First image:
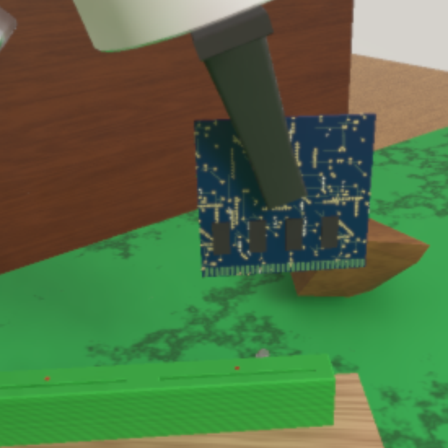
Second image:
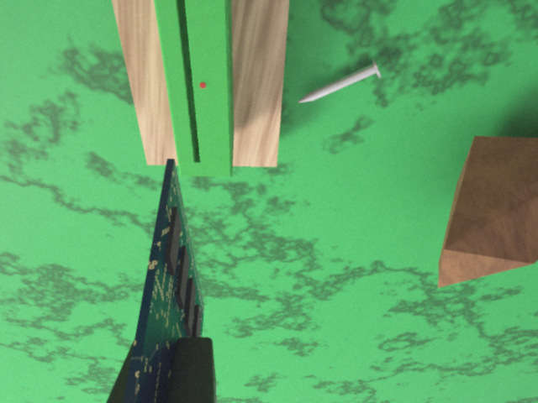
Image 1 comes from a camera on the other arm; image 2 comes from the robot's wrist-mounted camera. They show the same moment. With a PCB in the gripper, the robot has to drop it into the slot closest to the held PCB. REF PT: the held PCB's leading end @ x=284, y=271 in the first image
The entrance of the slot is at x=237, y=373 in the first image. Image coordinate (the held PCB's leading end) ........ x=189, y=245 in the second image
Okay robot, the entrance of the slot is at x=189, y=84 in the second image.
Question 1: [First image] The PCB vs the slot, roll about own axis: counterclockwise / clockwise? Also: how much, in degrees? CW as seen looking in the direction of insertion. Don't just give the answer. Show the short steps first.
Across its leading end, its midline runs from x=204, y=276 to x=361, y=266
Matched to the slot, that would run from x=204, y=275 to x=362, y=268
So it's rolled about 2° counterclockwise
So: counterclockwise, 2°
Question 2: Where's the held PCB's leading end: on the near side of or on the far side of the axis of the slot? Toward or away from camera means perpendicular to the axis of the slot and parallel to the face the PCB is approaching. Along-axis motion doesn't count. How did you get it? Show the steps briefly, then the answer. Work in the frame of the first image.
The first image: leading end at x=284, y=271, slot at x=237, y=373
The second image: leading end at x=189, y=245, slot at x=189, y=84
Let g be the gap along the axis, d the offset away from the first image's camera, and s the offset to the right in the first image
s ≈ 19.3 mm
In the first image it looks 39.8 mm out along the axis: 0.82 g + 0.58 d - 0.02 s = 39.8
In the second image it looks 6.7 mm across the axis (right is positive): 0.99 d + 0.13 s = 6.7
Solving: g = 46.0 mm, d = 4.2 mm
So: far side
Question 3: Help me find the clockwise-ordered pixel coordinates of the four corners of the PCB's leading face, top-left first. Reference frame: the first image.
x=204, y=275, x=361, y=265, x=362, y=267, x=205, y=277
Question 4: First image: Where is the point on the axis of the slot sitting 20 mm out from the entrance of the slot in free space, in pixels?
x=236, y=333
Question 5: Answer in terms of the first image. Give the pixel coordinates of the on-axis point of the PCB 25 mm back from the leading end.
x=285, y=213
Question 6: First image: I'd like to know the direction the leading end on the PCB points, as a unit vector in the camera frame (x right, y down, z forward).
[0.00, 0.87, 0.49]
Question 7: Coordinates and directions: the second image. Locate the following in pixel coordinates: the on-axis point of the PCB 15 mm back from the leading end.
x=183, y=294
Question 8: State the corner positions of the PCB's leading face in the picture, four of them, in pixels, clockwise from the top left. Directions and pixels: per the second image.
x=168, y=161, x=175, y=161, x=204, y=303, x=199, y=303
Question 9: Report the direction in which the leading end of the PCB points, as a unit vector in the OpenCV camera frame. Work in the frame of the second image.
[-0.02, -0.75, 0.66]
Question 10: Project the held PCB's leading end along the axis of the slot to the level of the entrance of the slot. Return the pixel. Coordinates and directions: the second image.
x=202, y=134
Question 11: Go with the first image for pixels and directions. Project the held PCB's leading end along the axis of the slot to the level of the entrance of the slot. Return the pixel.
x=283, y=367
